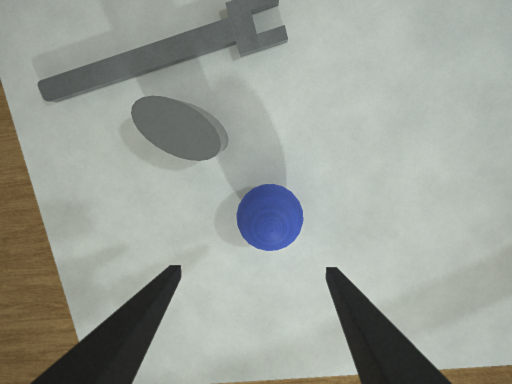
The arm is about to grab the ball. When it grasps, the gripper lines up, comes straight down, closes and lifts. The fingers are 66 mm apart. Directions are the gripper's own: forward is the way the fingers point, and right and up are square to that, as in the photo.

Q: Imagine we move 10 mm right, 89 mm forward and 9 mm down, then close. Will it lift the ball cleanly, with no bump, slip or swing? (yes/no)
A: yes

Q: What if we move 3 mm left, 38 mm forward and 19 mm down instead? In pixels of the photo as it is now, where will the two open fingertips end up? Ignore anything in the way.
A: (195, 266) and (305, 268)

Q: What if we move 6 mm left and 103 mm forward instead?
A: (210, 206) and (291, 206)
